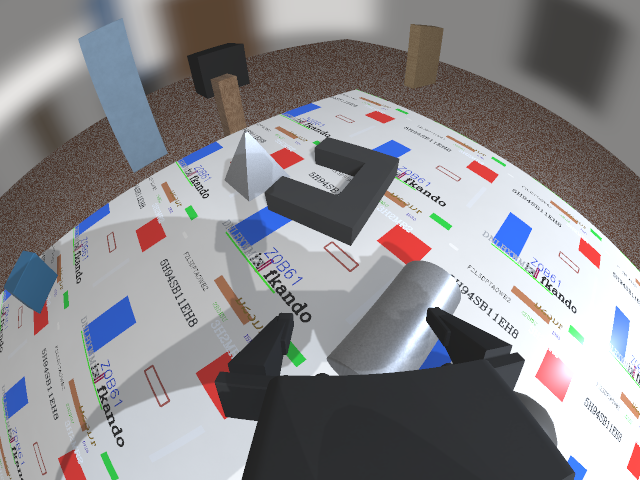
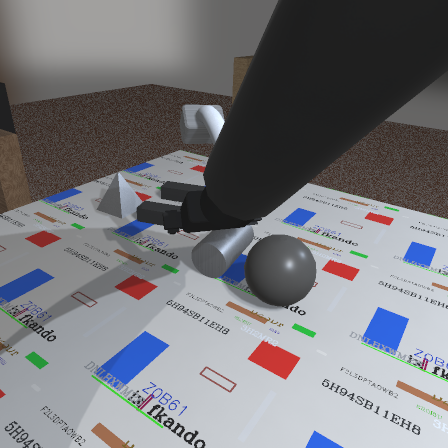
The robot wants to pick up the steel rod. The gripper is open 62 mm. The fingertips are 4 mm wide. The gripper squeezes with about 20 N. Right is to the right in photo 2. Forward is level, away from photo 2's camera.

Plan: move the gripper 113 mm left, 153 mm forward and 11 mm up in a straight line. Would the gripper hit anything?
No
